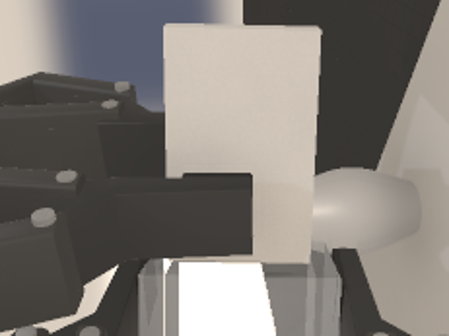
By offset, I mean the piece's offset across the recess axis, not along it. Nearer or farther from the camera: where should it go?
farther
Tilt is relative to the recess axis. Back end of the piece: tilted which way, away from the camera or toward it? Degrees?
Toward the camera, 6°
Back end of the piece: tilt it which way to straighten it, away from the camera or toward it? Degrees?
Away from the camera, 6°
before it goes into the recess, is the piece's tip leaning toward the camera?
no
